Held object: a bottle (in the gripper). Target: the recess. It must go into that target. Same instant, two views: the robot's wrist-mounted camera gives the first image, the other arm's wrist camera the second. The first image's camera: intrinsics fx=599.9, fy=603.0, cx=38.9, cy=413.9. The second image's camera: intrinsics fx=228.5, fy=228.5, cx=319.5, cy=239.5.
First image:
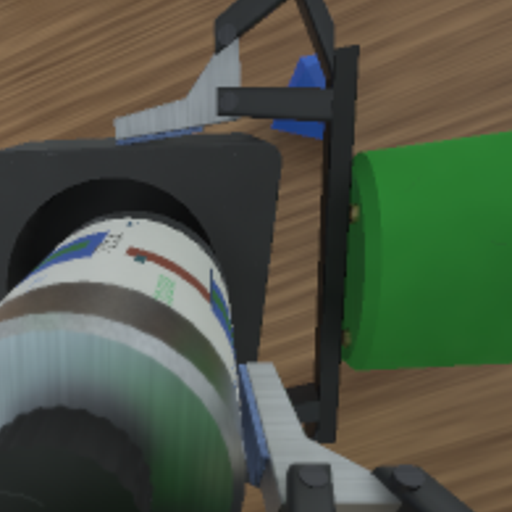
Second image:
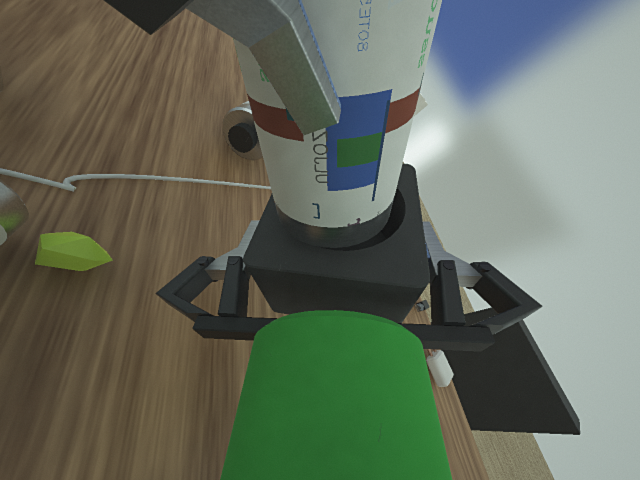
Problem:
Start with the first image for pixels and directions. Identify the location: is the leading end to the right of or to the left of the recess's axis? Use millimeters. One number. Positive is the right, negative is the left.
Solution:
7.6
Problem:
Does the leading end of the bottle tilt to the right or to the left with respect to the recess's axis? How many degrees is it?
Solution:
3° right
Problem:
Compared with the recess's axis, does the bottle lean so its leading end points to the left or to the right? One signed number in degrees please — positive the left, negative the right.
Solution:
-3
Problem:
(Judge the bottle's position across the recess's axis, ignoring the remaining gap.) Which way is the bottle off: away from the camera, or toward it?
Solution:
away
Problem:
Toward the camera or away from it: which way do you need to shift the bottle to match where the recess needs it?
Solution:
Toward
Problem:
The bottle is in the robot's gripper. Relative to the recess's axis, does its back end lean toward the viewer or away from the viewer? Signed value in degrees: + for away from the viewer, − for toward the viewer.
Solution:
1
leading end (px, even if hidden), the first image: x=131, y=306
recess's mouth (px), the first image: x=109, y=290
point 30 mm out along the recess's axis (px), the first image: x=99, y=322
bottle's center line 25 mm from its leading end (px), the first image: x=120, y=335
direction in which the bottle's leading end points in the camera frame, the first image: [0.24, -0.45, 0.86]
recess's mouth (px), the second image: x=343, y=201
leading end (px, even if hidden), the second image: x=333, y=208
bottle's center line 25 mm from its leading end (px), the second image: x=332, y=163
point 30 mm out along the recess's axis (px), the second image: x=344, y=149
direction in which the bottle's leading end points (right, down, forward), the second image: [0.05, 0.66, 0.75]
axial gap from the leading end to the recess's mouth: 1.6 mm
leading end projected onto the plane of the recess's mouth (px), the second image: x=333, y=210
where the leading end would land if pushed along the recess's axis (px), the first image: x=131, y=305
